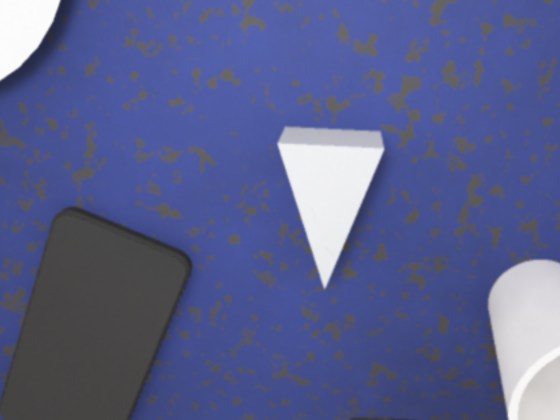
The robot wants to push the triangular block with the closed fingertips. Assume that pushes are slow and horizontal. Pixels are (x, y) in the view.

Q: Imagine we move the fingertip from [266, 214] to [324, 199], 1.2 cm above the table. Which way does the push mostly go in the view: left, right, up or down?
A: right

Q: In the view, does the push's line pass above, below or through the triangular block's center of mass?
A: Below it

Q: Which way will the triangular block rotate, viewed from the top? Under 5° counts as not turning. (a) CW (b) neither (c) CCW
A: c
